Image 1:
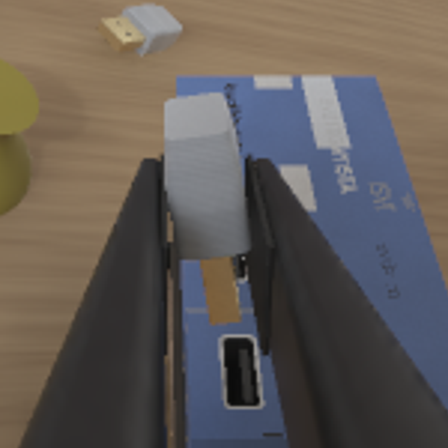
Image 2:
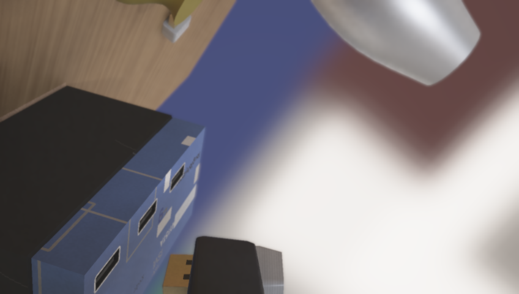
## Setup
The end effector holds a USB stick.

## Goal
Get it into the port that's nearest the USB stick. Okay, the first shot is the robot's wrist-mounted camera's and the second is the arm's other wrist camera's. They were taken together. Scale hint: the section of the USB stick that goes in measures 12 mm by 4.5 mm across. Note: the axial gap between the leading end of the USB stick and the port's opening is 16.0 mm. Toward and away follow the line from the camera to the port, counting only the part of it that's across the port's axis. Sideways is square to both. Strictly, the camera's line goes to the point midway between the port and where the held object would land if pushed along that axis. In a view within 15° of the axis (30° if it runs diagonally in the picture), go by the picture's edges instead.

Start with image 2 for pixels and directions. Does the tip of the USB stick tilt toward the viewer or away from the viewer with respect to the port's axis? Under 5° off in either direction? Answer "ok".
ok
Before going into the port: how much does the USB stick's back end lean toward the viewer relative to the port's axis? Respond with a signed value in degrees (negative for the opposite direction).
-2
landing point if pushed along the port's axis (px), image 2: (109, 257)
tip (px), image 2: (166, 275)
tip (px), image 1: (223, 298)
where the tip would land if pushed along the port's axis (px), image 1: (219, 366)
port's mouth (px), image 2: (107, 268)
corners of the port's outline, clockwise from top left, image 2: (119, 247), (118, 260), (95, 291), (95, 277)
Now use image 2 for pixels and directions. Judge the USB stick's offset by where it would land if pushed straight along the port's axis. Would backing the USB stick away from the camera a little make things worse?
No
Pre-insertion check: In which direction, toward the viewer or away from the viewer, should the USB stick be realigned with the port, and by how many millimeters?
Away from the viewer, 1.9 mm
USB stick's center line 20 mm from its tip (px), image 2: (243, 277)
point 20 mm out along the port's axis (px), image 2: (178, 291)
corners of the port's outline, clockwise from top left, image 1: (222, 338), (252, 338), (260, 406), (227, 406)
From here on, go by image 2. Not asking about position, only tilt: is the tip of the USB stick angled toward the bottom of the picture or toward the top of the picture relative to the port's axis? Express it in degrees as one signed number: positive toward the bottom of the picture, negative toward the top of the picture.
16
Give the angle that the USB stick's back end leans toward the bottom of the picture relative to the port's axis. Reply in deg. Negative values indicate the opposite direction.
-16
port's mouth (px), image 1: (240, 371)
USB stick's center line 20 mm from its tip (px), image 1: (205, 179)
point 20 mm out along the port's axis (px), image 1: (248, 284)
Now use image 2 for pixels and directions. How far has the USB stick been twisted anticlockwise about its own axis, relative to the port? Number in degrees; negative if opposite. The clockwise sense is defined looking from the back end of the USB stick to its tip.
0
